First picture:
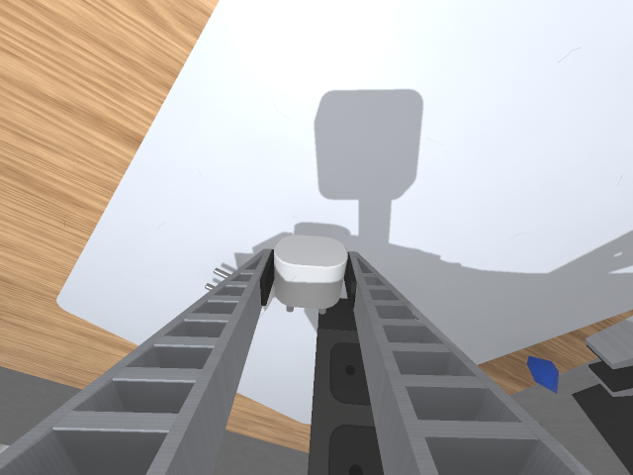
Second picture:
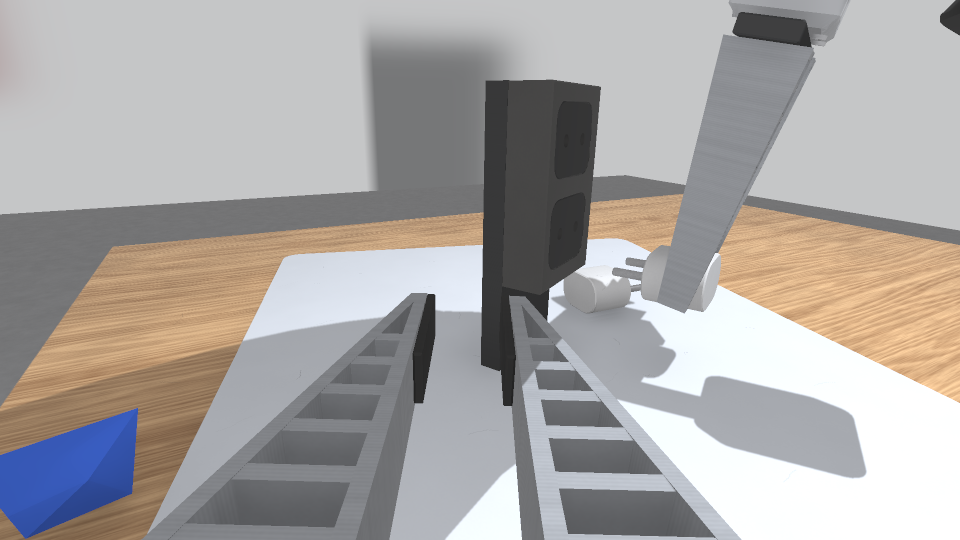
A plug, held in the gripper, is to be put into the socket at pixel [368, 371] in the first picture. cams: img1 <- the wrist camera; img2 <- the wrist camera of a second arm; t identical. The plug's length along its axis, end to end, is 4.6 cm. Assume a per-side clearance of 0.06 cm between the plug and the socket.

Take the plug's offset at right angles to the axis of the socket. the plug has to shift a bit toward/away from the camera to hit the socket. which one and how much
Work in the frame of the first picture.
toward, 20.9 mm
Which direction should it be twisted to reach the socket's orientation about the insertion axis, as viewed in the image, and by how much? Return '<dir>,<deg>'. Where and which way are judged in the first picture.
clockwise,3
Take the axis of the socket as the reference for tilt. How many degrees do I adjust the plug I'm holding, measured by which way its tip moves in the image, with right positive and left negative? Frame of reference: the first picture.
4°
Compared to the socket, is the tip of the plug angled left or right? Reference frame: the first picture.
Left.
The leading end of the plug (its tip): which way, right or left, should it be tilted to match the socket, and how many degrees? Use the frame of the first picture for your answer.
Right, 4°
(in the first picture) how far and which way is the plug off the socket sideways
38.2 mm left
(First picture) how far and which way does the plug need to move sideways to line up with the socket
38.2 mm right
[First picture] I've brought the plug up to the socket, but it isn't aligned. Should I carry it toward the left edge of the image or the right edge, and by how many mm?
The right edge, 38.2 mm
